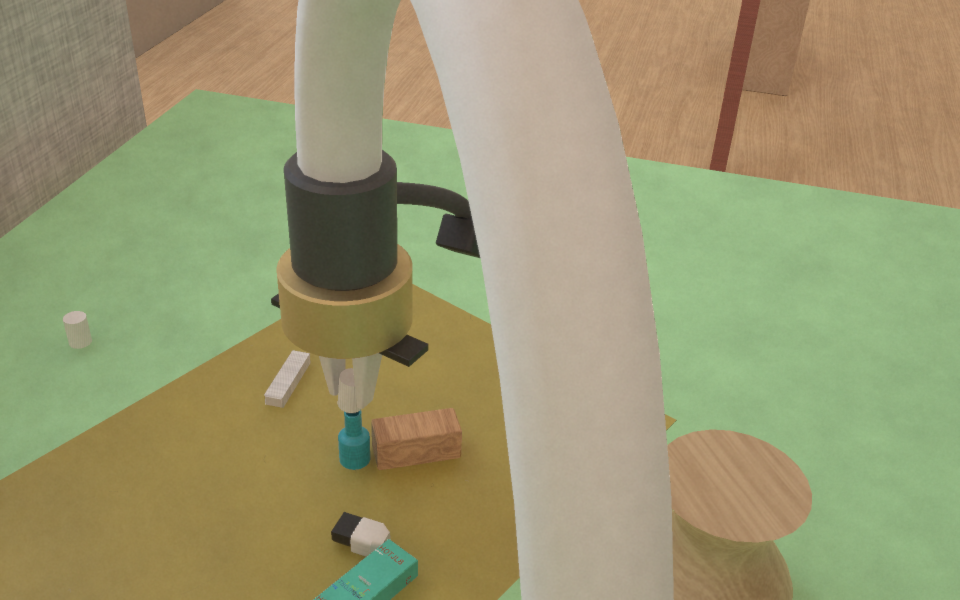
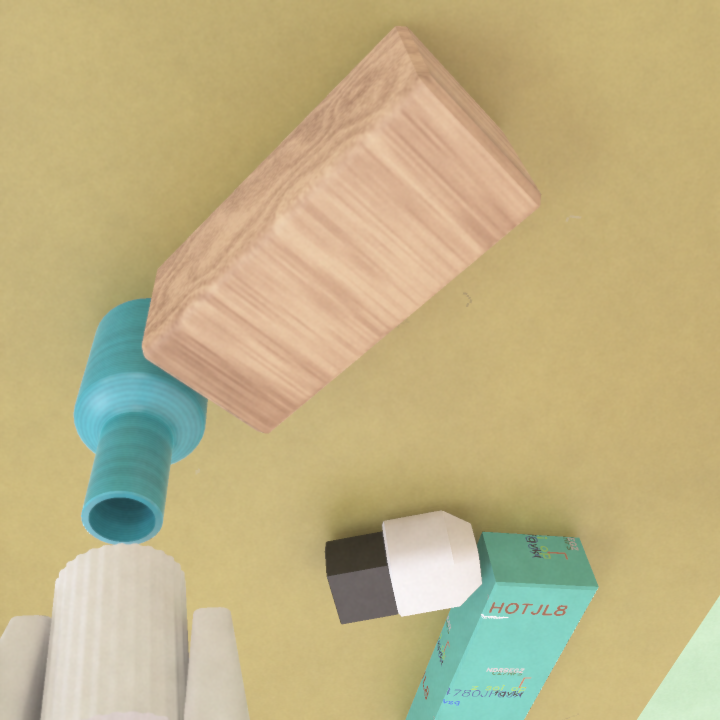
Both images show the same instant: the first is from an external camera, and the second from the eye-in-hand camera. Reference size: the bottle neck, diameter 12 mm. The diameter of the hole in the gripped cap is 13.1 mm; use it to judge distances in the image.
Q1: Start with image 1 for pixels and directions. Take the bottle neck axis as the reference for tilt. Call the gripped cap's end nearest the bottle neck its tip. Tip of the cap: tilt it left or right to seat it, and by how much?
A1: Right by 5°

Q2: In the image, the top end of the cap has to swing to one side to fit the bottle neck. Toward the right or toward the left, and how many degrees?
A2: Toward the left, 5°

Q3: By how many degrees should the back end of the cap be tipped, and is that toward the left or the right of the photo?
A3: 5°, toward the left.

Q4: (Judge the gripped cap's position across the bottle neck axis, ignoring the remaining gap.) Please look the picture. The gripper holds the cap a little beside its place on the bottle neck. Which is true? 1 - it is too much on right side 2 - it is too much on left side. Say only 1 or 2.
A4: 2

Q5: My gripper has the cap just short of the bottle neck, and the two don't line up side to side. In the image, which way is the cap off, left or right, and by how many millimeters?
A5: Left, 1.1 mm

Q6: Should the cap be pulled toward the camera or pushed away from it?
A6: pushed

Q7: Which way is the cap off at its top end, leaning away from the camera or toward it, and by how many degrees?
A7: Toward the camera, 4°

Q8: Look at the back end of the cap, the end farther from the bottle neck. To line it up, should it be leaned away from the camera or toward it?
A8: Away
